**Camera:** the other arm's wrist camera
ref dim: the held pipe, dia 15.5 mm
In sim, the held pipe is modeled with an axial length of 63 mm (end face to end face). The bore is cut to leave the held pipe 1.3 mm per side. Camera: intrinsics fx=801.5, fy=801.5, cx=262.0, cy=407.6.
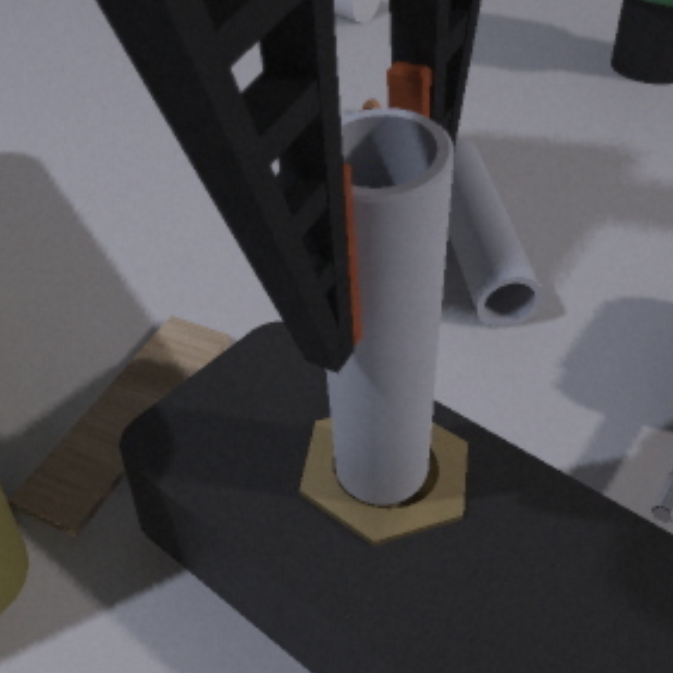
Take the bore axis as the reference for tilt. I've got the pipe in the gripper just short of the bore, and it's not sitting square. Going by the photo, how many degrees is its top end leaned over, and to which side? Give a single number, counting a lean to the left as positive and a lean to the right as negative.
3.6°
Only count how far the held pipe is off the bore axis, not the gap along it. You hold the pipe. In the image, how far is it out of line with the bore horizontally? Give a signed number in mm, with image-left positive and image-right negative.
+0.7 mm
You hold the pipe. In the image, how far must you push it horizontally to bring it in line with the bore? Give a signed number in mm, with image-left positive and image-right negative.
-0.7 mm
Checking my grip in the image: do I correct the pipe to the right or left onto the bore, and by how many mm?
Right, 0.7 mm
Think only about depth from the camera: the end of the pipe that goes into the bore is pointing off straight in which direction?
Away from the camera
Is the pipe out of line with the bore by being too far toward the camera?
Yes
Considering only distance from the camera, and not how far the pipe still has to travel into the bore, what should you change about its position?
Move it farther from the camera
